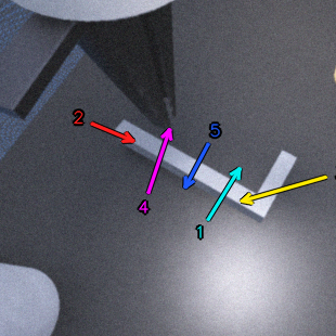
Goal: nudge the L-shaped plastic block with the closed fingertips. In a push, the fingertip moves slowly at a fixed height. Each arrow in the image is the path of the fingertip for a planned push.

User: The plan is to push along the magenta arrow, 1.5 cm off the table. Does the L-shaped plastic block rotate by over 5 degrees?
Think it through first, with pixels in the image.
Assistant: The push goes from (148, 192) to (169, 129).
In the image, it goes mostly up.
The center of mass is at (211, 172).
The push's line passes left of the center of mass.
Pushing up, left of the center of mass, turns it clockwise.
Answer: Yes.
